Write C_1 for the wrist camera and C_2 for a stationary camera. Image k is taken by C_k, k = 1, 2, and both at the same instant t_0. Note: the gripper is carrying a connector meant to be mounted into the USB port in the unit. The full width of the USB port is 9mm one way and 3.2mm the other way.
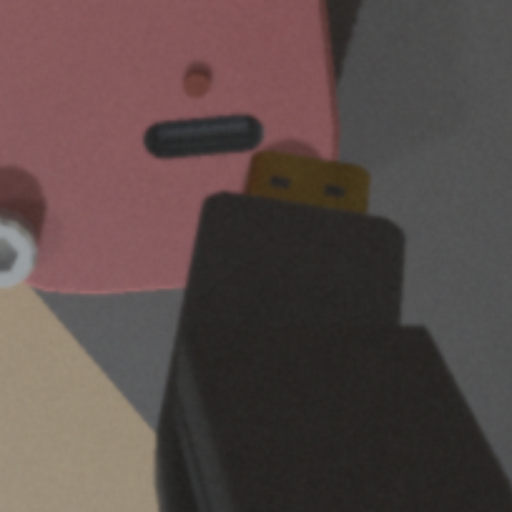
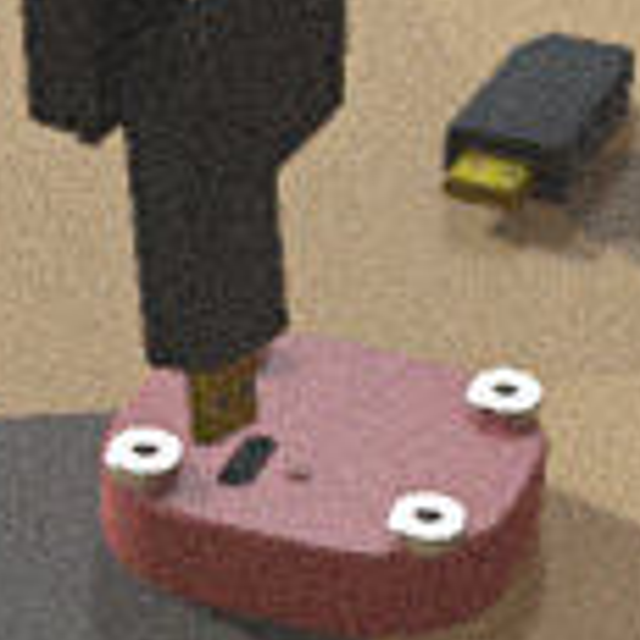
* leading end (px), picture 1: [310, 168]
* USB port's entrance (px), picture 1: [203, 136]
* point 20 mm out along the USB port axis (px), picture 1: [218, 284]
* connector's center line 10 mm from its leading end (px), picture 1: [296, 269]
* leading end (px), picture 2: [225, 433]
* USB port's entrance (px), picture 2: [247, 461]
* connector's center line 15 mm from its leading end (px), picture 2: [210, 252]
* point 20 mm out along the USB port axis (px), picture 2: [256, 251]
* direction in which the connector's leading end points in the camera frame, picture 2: [0.09, 0.93, 0.35]
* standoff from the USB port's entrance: 7.0 mm
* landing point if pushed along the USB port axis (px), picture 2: [222, 505]
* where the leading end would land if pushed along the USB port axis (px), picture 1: [300, 121]

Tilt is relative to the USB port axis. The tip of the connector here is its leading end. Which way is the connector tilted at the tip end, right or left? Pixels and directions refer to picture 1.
Right

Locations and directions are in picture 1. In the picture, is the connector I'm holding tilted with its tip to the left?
No

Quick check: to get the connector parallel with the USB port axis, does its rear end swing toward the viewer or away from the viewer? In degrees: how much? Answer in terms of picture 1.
toward, 11.5 degrees

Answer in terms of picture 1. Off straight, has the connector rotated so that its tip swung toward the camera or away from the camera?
Toward the camera

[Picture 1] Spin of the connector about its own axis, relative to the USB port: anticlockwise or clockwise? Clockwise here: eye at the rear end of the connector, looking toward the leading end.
clockwise

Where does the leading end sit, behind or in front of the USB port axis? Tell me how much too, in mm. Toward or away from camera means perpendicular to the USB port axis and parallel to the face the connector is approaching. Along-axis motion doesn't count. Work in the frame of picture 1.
in front, 0.4 mm

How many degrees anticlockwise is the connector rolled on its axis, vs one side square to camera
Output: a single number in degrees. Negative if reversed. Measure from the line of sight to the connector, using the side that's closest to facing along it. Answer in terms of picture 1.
1.6
